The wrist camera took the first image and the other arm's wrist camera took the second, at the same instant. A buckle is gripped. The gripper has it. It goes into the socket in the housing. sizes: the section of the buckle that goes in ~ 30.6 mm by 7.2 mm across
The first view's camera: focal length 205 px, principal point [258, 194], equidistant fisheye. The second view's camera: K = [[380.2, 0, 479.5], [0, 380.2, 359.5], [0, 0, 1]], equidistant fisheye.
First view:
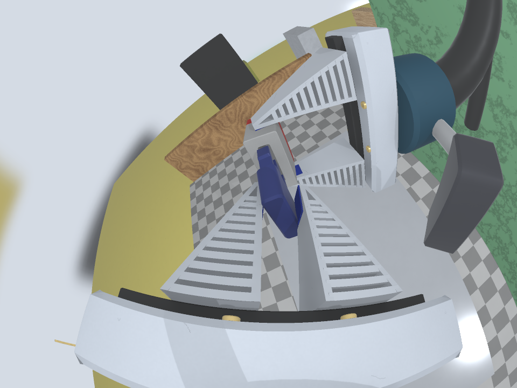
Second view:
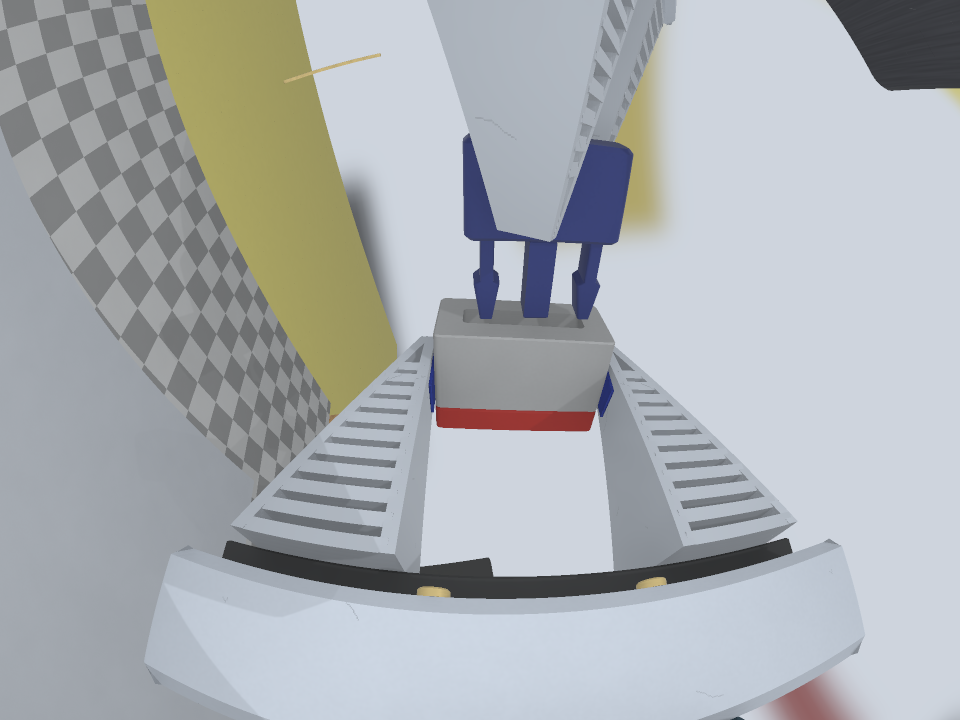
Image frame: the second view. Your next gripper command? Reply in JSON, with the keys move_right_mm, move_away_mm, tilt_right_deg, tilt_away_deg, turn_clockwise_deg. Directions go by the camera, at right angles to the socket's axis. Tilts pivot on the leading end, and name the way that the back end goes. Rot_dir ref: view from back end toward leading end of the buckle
{"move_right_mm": -2.3, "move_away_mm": -0.4, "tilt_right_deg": 1, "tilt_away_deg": 8, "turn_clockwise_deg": 2}

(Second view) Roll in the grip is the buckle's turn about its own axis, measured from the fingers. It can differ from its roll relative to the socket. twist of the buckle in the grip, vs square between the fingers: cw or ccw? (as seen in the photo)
ccw

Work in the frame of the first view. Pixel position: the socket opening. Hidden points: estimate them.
[272, 165]

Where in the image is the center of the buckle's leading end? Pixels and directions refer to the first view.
[271, 164]

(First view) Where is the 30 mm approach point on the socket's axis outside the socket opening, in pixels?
[273, 200]

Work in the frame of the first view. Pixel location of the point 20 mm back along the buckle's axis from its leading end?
[276, 186]

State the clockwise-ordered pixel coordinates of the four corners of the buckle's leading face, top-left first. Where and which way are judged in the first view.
[256, 150], [267, 145], [284, 177], [274, 181]

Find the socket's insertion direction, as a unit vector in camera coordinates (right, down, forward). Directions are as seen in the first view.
[0.04, -0.72, 0.69]

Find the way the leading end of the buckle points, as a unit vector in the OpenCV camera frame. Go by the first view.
[-0.10, -0.70, 0.70]

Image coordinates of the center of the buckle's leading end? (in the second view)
[533, 310]

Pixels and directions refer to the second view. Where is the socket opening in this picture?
[523, 318]

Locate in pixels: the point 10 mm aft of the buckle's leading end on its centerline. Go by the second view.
[537, 276]

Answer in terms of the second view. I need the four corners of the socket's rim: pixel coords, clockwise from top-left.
[463, 308], [579, 314], [585, 328], [462, 322]

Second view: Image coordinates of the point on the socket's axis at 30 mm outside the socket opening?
[535, 201]

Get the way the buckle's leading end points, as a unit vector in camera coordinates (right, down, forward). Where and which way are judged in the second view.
[-0.01, 0.74, 0.67]

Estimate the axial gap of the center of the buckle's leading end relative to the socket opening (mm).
2.2

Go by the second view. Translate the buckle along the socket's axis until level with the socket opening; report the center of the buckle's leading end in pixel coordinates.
[532, 318]

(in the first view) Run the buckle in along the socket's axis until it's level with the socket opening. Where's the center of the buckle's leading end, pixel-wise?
[271, 162]

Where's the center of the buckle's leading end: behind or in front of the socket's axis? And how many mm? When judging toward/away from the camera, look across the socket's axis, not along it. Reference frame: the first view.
2.2 mm in front

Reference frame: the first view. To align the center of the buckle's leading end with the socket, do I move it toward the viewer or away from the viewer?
Away
